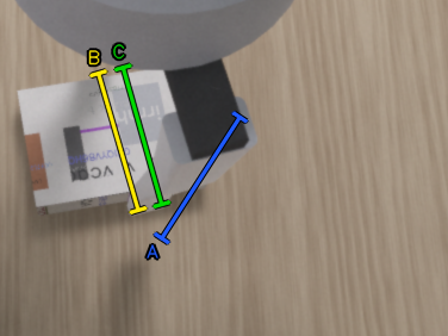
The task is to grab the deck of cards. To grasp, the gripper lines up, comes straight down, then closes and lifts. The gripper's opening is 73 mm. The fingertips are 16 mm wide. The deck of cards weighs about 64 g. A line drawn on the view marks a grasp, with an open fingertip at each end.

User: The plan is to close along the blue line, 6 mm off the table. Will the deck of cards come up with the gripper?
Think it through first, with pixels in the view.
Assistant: Open fingertips: (161, 238) and (239, 117)
Way in: clear.
The fingers overlap it by 11 mm from their tips.
They meet a corner or a slope.
That's too steep for friction to hold.
Answer: No.
